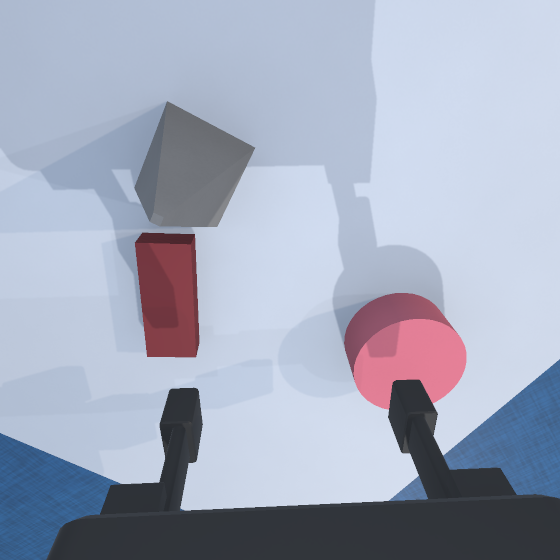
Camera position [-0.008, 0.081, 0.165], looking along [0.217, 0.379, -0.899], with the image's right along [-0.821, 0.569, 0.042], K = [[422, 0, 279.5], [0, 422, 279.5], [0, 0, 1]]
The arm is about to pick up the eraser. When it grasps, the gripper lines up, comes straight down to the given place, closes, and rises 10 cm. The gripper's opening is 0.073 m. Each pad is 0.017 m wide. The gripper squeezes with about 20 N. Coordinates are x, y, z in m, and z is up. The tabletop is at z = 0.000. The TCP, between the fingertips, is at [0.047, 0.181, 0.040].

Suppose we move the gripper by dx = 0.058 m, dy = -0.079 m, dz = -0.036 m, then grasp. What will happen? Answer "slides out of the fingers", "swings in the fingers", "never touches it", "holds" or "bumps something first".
bumps something first

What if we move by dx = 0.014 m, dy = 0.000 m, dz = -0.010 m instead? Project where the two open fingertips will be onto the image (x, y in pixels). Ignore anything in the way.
[177, 405] and [353, 398]

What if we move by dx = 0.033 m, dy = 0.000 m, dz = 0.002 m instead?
[136, 448] and [319, 440]

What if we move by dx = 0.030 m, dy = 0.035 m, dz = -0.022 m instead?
[203, 448] and [355, 441]

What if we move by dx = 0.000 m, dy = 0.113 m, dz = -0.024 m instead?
[341, 505] and [476, 499]

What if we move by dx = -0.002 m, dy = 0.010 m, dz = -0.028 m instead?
[226, 376] and [386, 370]

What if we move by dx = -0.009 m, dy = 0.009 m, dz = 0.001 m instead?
[234, 412] and [422, 405]
